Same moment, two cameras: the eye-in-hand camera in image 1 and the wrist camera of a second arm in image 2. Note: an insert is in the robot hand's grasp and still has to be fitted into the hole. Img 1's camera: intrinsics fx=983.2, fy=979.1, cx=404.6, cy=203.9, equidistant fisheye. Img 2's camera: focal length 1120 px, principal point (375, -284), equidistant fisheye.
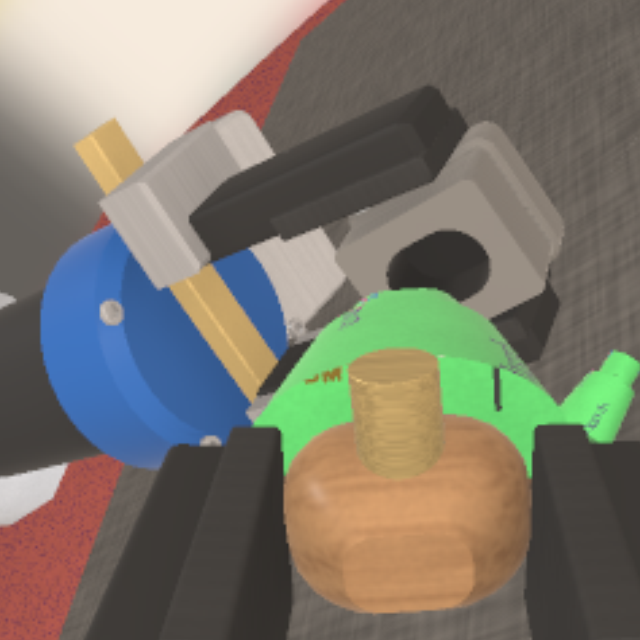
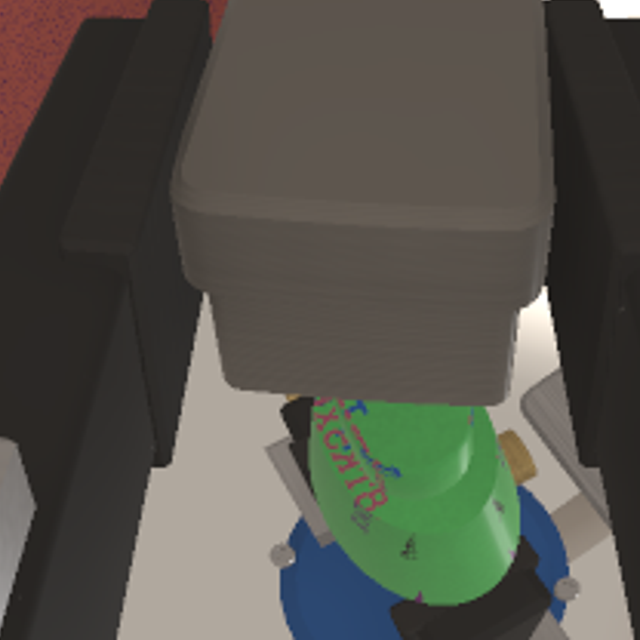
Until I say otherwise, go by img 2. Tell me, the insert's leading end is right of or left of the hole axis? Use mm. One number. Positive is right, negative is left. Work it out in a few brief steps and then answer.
Tip at (399, 395), hole at (378, 272)
Gap along the axis ≈ 19.8 mm
Pushed straight in, it lands at (399, 272)
Its miss has a component of 20.6 px right
Scale that way ≈ 11.55 px/mm
Offset = 20.6 / 11.55 = 1.8 mm
Answer: 1.8

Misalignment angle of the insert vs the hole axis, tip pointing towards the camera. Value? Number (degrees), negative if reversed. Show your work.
Tip at (399, 395)
50 mm back along its center line: (415, 501)
If it were straight, that would be at (398, 591)
The difference has a component of 83.8 px away from the camera
At about 6.17 px/mm, that's 83.8 / 6.17 = 13.6 mm
Its back end leans asin(13.6 / 50) = 16° that way, so its tip points towards the camera
Answer: 16

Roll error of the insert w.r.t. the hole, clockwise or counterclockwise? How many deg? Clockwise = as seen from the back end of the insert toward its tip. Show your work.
Across its tip, its midline runs from (346, 418) to (451, 371)
Matched to the hole, that would run from (341, 392) to (457, 397)
So it's rolled about 30° clockwise
Answer: Clockwise, 30 degrees

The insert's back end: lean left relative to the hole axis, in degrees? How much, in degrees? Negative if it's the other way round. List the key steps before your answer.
Tip at (399, 395)
50 mm back along its center line: (415, 501)
If it were straight, that would be at (398, 591)
The difference has a component of 18.5 px right
At about 7.55 px/mm, that's 18.5 / 7.55 = 2.5 mm
Its back end leans asin(2.5 / 50) = 3° that way, so its tip points left
Answer: -3

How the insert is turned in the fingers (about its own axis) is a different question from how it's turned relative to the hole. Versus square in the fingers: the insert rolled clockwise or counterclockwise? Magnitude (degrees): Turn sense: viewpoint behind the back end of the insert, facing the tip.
Counterclockwise, 4 degrees
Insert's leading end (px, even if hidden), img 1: (406, 326)
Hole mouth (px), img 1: (438, 272)
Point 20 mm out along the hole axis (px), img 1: (412, 337)
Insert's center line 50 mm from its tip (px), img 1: (408, 513)
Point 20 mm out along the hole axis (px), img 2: (381, 396)
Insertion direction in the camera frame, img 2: [-0.01, -0.93, -0.36]
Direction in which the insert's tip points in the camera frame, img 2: [-0.06, -0.80, -0.60]
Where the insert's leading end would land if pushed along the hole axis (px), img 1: (432, 263)

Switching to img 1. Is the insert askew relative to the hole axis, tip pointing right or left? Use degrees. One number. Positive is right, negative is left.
-8
